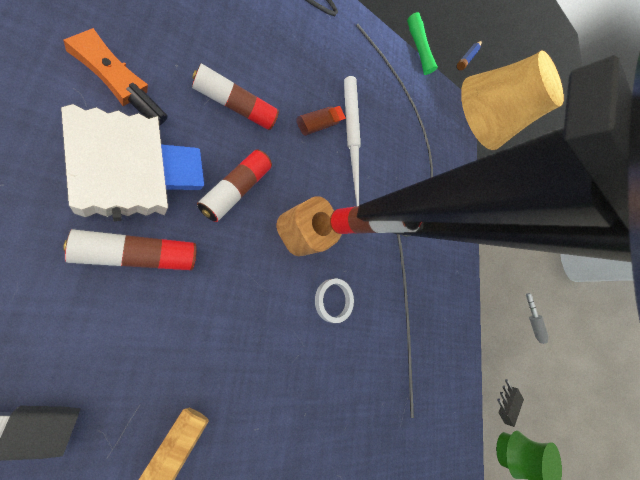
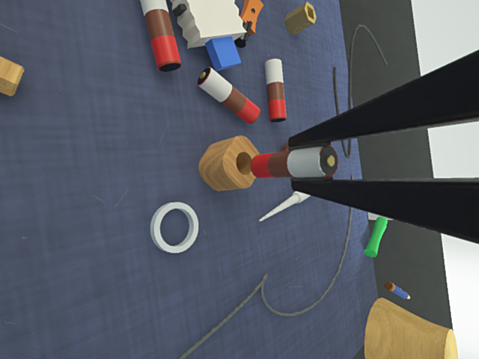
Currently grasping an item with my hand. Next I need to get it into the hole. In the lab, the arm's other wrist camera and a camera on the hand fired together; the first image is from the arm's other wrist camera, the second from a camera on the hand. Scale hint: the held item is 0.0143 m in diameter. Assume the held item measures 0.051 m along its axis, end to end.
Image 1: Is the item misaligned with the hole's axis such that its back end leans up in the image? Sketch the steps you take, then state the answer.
Tip at (339, 221)
10 mm back along its center line: (351, 220)
If it were straight, that would be at (350, 217)
The difference has a component of 2.9 px down in the image
At about 1.84 px/mm, that's 2.9 / 1.84 = 1.6 mm
Its back end leans asin(1.6 / 10) = 9° that way, so its tip points up in the image
Answer: no
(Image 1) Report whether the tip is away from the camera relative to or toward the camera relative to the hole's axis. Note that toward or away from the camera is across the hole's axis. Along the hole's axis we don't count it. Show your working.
Image 1: tip at (339, 221), hole at (322, 223)
Image 2: tip at (259, 166), hole at (244, 163)
Let g be the gap along the axis, d the offset away from image 1's camera, and s the offset downward in image 1
s ≈ 2.0 mm
In image 1 it looks 9.6 mm out along the axis: 0.59 g + 0.81 d - 0.01 s = 9.6
In image 2 it looks 3.5 mm across the axis (down is positive): 0.88 d + 0.47 s = 3.5
Solving: g = 12.3 mm, d = 2.9 mm
Answer: away
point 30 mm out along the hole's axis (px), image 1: (354, 212)
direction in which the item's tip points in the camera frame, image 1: [-0.58, 0.00, 0.82]
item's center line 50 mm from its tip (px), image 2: (329, 161)
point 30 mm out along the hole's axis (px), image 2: (282, 156)
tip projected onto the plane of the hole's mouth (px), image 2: (245, 168)
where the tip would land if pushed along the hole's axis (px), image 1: (327, 225)
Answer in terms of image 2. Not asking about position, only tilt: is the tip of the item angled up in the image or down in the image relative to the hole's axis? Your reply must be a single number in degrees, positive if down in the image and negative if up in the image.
-3
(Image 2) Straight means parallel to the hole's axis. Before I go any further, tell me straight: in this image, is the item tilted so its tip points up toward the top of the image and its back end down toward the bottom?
Yes
